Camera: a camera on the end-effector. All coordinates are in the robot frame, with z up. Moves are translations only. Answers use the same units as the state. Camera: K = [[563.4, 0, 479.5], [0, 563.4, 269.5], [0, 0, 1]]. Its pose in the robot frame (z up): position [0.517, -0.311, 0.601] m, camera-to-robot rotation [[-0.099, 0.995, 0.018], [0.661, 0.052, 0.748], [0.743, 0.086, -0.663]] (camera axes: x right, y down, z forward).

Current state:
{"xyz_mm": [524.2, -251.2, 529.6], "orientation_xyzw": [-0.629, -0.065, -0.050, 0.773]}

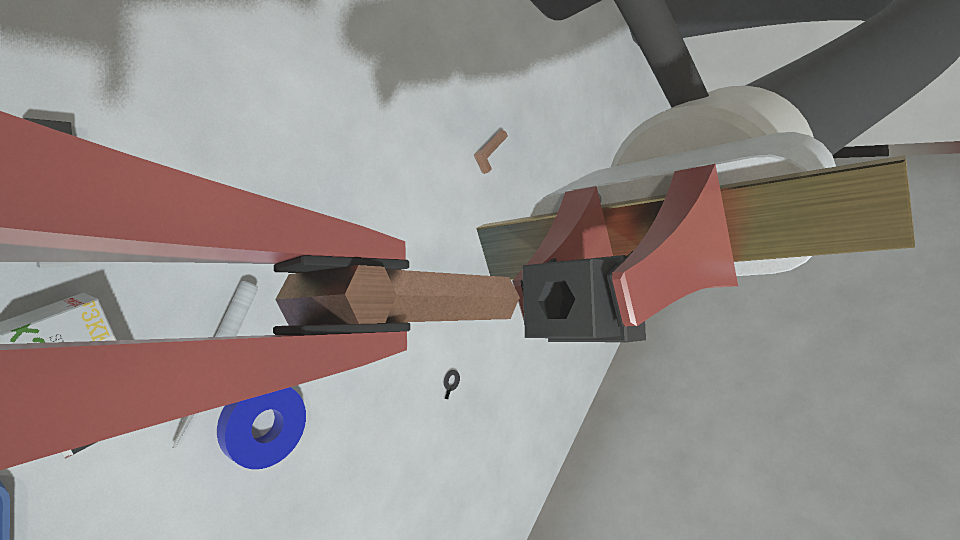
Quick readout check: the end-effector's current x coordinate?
524.2

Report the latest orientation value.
[-0.629, -0.065, -0.050, 0.773]

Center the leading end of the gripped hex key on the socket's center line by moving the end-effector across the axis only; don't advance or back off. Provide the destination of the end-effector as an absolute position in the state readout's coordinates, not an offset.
[524.3, -251.2, 529.6]
